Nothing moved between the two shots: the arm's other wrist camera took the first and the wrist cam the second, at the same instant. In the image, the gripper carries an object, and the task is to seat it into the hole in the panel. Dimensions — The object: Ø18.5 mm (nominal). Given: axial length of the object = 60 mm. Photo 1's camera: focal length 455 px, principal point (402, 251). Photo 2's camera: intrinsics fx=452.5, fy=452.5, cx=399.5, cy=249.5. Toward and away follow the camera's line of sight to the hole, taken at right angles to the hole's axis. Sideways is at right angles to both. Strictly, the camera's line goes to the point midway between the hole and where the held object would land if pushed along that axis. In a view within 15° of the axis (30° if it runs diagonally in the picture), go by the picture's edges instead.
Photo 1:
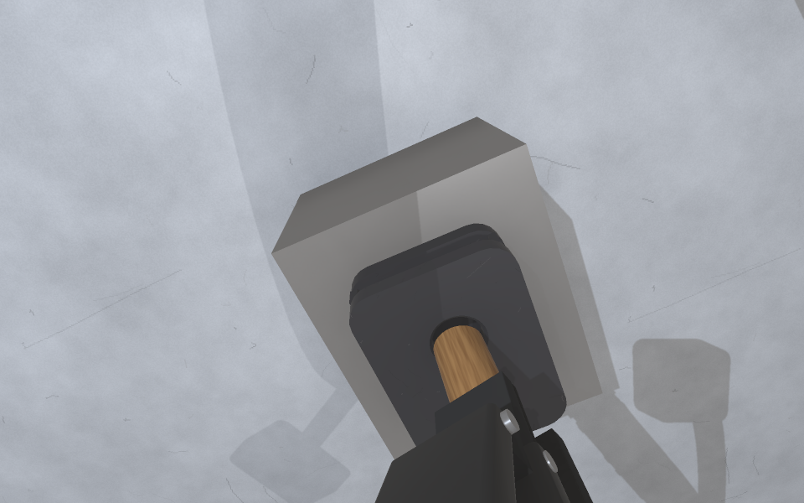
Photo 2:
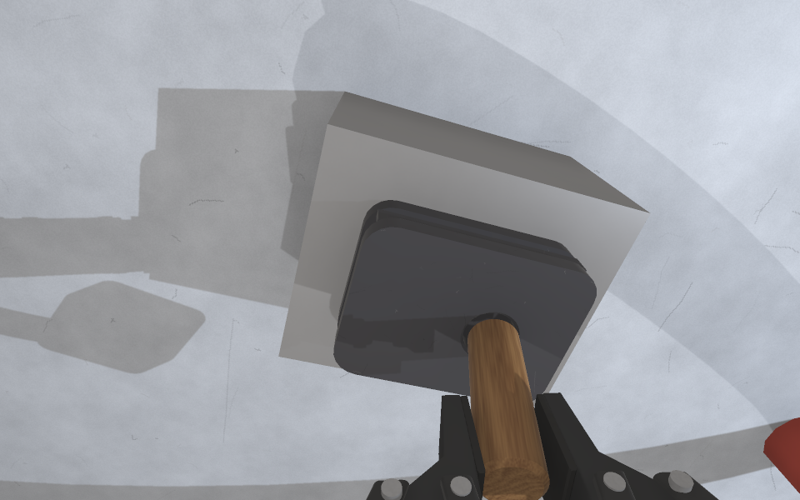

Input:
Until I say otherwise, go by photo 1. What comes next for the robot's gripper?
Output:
Tilt the object's back end 3° left and 7° towards the camera, pivoting on its tip. Shift the object 0.8 mm right and 0.5 mm away from the camera. Then slide it straight in.
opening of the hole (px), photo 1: (459, 341)
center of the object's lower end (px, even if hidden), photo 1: (457, 343)
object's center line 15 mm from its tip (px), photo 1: (468, 372)
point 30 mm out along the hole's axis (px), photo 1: (477, 397)
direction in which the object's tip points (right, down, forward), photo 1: [-0.15, -0.48, 0.86]
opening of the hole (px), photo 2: (489, 336)
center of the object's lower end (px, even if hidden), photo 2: (492, 337)
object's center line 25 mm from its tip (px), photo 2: (499, 386)
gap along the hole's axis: 1.2 mm
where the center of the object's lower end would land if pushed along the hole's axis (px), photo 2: (492, 335)
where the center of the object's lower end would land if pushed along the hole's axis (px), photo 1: (456, 341)
